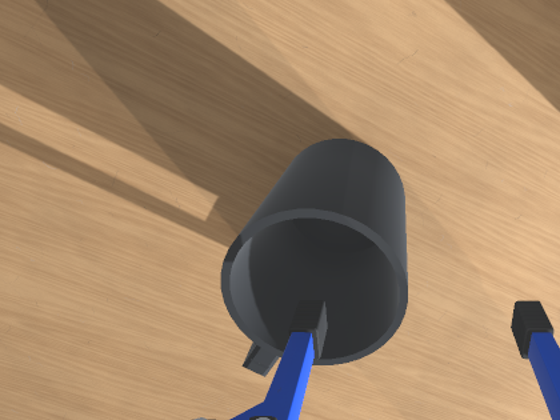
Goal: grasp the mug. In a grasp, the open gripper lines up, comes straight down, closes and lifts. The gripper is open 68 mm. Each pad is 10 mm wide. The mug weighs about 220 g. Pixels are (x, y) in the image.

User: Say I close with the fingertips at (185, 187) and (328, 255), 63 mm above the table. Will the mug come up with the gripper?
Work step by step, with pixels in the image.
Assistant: Way in: clear.
The fingers overlap it by 40 mm from their tips.
Width at the pads: 4 mm
Once gripped, the pads press on it about 5° from head-on.
Weight: about 220 g
Center of mass: (327, 242), 34 mm horizontally from the middle of where it's gripped
The pads can hold that.
Answer: Yes
